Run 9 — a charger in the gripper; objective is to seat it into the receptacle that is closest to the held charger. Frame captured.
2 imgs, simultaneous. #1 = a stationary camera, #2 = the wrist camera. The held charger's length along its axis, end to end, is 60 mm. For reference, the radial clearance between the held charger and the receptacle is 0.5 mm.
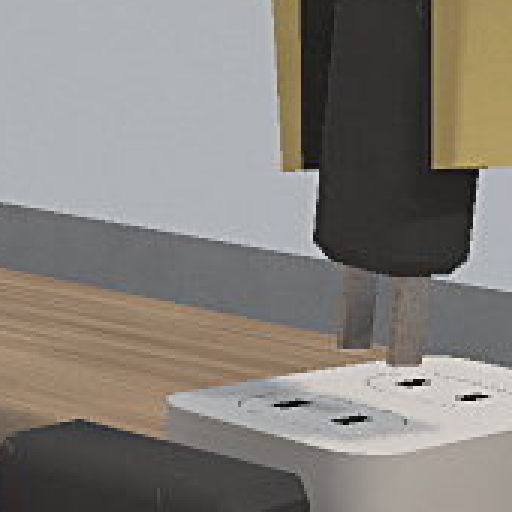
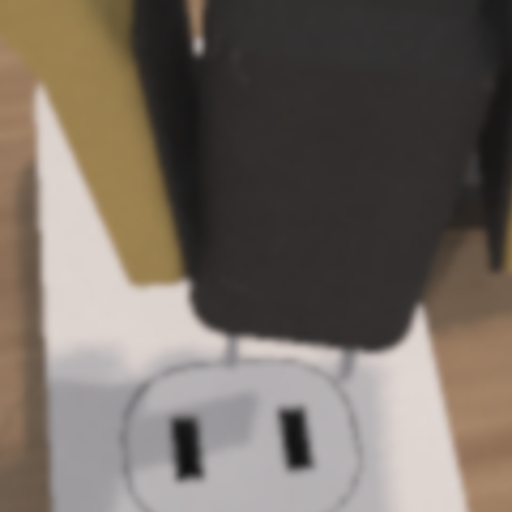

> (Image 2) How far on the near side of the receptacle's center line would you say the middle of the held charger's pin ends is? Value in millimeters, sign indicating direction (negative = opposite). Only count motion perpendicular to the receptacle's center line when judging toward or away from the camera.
-7.5

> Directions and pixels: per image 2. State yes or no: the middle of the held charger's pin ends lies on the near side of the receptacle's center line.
No

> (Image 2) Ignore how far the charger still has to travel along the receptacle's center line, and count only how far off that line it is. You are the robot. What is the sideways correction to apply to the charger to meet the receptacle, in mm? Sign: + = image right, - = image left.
-3.9 mm

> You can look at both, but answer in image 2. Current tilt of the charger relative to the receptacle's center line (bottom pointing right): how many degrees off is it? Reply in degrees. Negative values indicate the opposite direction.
-1

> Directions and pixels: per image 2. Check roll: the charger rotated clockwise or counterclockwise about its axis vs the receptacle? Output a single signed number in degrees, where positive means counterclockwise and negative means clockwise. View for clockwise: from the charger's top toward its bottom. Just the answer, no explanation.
-13

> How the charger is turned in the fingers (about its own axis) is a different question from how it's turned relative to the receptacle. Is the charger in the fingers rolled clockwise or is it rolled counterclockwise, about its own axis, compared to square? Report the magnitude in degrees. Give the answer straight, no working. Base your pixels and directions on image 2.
Clockwise, 5 deg
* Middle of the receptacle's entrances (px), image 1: (322, 411)
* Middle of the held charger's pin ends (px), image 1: (378, 358)
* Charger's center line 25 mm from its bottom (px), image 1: (394, 206)
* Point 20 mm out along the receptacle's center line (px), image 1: (333, 291)
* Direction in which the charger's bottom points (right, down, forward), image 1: [-0.09, 0.97, 0.22]
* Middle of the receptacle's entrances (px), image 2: (241, 443)
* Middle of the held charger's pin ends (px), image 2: (288, 352)
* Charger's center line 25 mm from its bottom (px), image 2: (312, 224)
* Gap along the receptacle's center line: 9.3 mm
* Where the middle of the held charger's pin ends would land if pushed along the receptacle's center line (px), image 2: (282, 390)
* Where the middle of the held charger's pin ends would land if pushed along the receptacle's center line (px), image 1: (372, 414)
